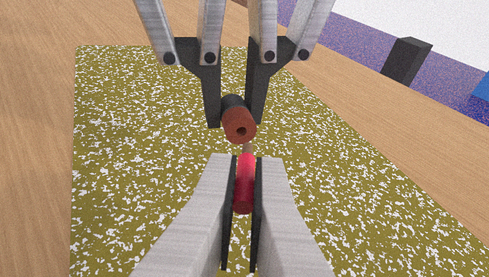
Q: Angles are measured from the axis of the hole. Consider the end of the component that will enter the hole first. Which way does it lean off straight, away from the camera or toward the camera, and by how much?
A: Away from the camera, 6°
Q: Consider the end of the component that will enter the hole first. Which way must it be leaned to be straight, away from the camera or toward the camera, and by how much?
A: Toward the camera, 6°
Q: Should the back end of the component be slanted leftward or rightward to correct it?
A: It should be slanted rightward.
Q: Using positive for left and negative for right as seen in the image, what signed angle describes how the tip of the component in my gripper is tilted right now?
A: -16°
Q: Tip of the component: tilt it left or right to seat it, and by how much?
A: Left by 16°
